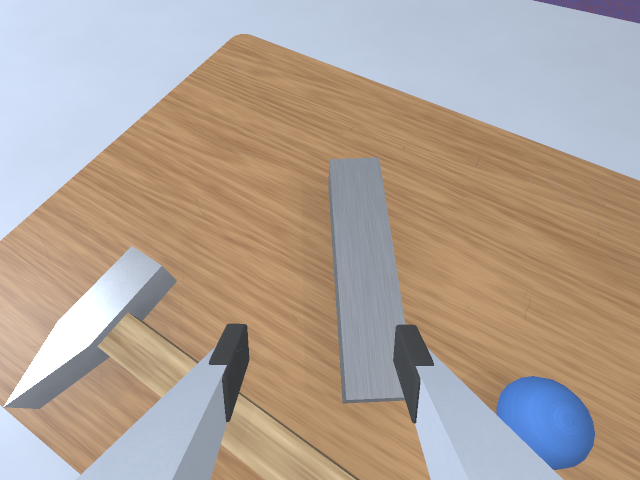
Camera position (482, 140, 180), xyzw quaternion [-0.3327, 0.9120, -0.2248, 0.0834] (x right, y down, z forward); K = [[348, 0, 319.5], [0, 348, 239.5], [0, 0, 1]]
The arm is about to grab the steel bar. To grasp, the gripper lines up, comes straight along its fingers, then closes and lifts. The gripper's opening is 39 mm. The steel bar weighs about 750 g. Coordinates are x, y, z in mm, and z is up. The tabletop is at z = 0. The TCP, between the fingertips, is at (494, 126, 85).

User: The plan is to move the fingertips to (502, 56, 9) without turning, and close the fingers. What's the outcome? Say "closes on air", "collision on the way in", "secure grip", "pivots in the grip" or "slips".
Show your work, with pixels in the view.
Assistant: Open fingertips: (356, 260) and (429, 260)
Their height above the table: 9 mm
Way in: a finger hits the steel bar at (361, 296).
Answer: collision on the way in
